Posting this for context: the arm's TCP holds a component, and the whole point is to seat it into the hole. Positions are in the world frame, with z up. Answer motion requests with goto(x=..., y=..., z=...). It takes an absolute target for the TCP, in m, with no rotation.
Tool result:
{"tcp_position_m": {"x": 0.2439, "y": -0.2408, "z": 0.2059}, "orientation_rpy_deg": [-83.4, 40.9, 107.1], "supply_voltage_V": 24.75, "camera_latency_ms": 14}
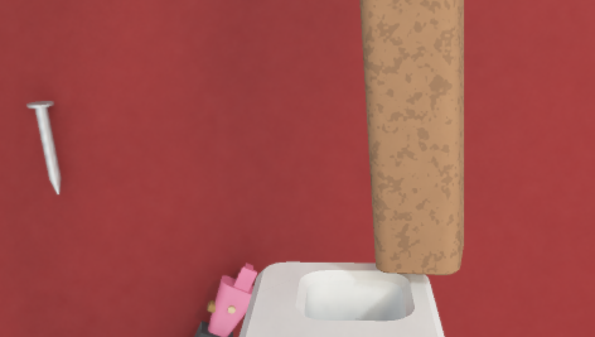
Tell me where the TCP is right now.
{"x": 0.2439, "y": -0.2408, "z": 0.2059}
